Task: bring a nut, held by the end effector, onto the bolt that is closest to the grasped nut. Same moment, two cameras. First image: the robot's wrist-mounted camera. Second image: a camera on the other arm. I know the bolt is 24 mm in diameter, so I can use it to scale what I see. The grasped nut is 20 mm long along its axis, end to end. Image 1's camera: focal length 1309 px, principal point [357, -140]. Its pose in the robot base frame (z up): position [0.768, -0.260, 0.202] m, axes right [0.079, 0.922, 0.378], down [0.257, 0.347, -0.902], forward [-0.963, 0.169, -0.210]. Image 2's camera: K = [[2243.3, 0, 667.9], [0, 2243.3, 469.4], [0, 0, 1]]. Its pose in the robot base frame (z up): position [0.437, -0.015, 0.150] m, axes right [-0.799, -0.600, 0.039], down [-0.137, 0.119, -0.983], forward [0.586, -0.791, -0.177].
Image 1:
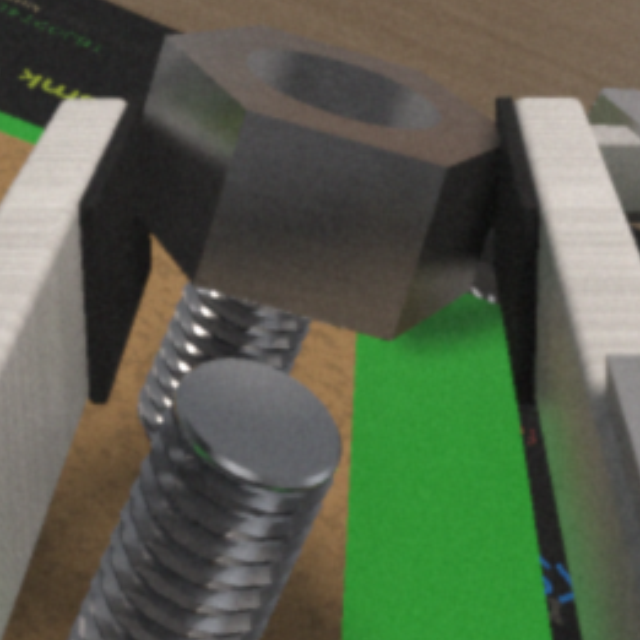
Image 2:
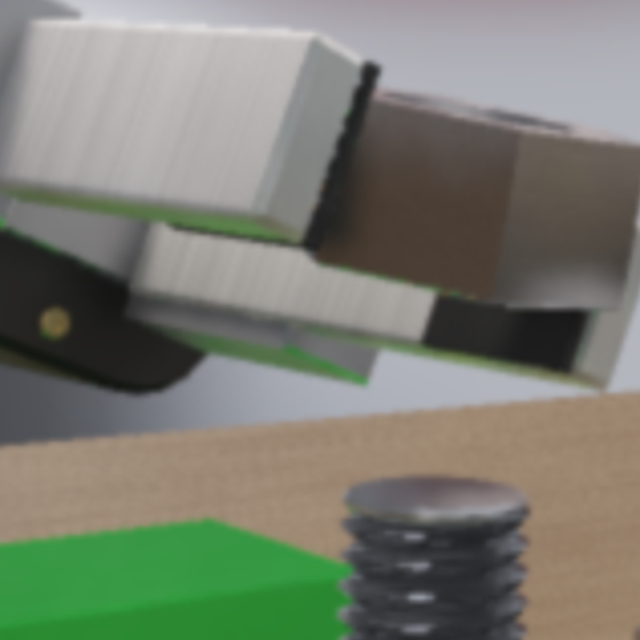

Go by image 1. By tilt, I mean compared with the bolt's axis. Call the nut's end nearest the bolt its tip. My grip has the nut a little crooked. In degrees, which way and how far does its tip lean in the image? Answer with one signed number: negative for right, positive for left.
-6°
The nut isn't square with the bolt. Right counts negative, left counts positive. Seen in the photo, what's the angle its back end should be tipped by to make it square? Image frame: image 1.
-6°
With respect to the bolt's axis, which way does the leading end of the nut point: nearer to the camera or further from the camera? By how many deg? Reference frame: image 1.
Nearer, 6 deg
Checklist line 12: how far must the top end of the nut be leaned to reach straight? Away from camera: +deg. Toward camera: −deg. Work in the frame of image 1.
-6°
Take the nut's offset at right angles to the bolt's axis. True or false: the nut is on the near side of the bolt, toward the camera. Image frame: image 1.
True
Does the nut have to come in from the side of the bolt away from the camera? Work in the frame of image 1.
No
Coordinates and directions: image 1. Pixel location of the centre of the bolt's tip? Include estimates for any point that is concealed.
[261, 416]
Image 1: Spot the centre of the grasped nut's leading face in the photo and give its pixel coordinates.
[295, 244]
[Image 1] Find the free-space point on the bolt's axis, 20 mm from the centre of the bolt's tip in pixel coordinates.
[319, 287]
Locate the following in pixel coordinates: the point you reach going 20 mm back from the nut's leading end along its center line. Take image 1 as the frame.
[342, 90]
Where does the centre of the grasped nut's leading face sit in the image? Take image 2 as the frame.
[451, 273]
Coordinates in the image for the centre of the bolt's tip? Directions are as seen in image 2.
[436, 492]
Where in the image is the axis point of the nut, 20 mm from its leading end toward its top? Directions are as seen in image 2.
[479, 115]
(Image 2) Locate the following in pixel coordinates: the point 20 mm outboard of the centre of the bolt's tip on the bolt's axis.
[439, 332]
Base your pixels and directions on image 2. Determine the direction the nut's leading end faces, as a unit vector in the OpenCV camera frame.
[-0.19, 0.96, 0.19]
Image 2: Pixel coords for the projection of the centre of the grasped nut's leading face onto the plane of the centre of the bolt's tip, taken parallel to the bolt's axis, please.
[447, 482]
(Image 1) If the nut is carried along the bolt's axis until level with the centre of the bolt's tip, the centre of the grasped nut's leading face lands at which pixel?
[217, 421]
